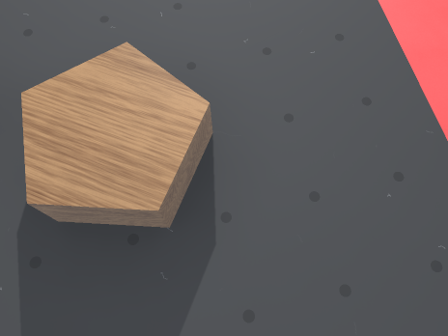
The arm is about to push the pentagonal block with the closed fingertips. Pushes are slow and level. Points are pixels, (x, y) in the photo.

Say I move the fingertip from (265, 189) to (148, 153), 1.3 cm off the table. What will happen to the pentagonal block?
It slides along with almost no turn.
